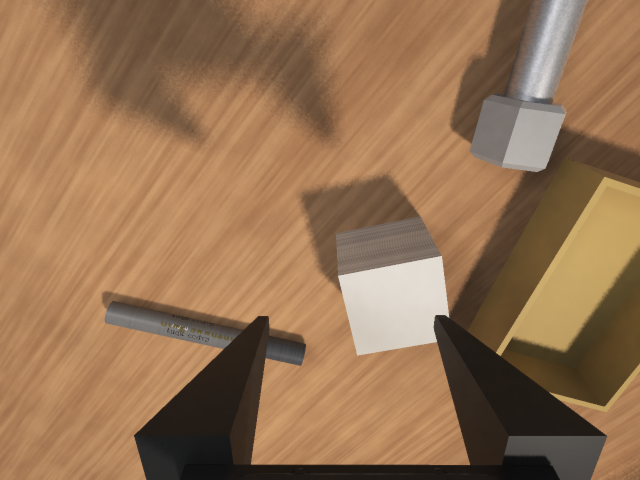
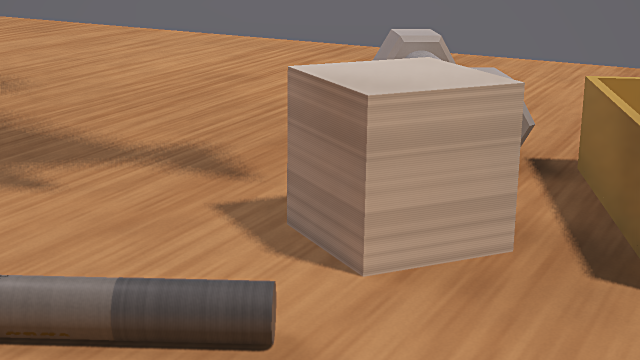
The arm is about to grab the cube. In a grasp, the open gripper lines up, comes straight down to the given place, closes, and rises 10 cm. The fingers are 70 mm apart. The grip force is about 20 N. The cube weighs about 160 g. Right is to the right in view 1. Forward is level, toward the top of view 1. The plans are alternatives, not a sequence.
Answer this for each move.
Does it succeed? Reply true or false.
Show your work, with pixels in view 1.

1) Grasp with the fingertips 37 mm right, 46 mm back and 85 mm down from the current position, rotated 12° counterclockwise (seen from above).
Open fingertips: [346, 310] and [453, 291]
Their height above the table: 21 mm
Way in: clear.
The fingers overlap it by 35 mm from their tips.
Width at the pads: 56 mm
Once gripped, the pads press on it head-on.
Weight: about 160 g
Center of mass: [390, 283], 19 mm horizontally from the middle of where it's gripped
The pads can hold that.
Answer: true

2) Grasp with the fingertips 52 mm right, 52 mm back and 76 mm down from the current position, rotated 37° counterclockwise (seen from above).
Open fingertips: [378, 345] and [472, 289]
Their height above the table: 31 mm
Way in: clear.
The fingers overlap it by 25 mm from their tips.
They meet a corner or a slope.
That's too steep for friction to hold.
Answer: false

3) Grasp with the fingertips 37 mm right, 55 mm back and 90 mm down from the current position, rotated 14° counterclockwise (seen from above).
Open fingertips: [345, 319] and [449, 298]
Their height above the table: 16 mm
Way in: clear.
The fingers overlap it by 39 mm from their tips.
Width at the pads: 55 mm
Once gripped, the pads press on it head-on.
Weight: about 160 g
Center of mass: [390, 283], 28 mm horizontally from the middle of where it's gripped
The pads can hold that.
Answer: true

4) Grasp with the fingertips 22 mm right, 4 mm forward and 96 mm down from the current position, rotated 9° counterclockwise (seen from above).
Open fingertips: [322, 233] and [434, 216]
Their height above the table: 11 mm
Way in: clear.
The fingers overlap it by 45 mm from their tips.
Width at the pads: 55 mm
Once gripped, the pads press on it head-on.
Weight: about 160 g
Center of mass: [390, 283], 38 mm horizontally from the middle of where it's gripped
The pads can hold that.
Answer: true

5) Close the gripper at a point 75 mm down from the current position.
Open fingertips: [284, 245] and [404, 244]
Their height above the table: 32 mm
Way in: a finger hits the cube at [418, 260].
Answer: false

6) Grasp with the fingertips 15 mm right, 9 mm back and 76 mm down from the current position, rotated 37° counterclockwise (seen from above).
Open fingertips: [322, 288] and [419, 224]
Their height above the table: 30 mm
Way in: clear.
The fingers overlap it by 25 mm from their tips.
They meet a corner or a slope.
That's too steep for friction to hold.
Answer: false
